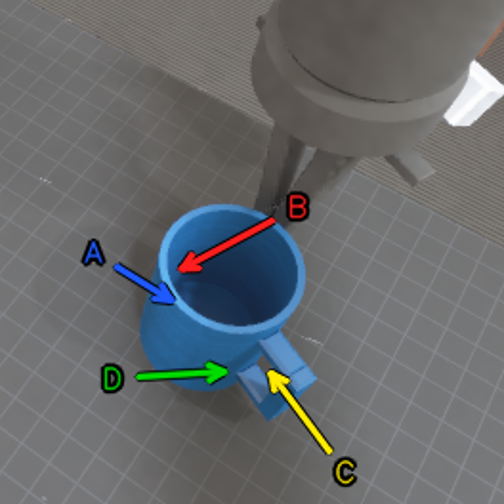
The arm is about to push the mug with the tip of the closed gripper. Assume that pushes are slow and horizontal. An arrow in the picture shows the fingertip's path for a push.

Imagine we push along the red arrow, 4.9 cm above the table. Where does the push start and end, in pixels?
From (272, 220) to (182, 268)

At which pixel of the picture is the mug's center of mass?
(219, 316)

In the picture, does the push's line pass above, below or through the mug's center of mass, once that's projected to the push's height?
Above it

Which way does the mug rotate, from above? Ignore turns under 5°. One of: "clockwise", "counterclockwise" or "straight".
counterclockwise
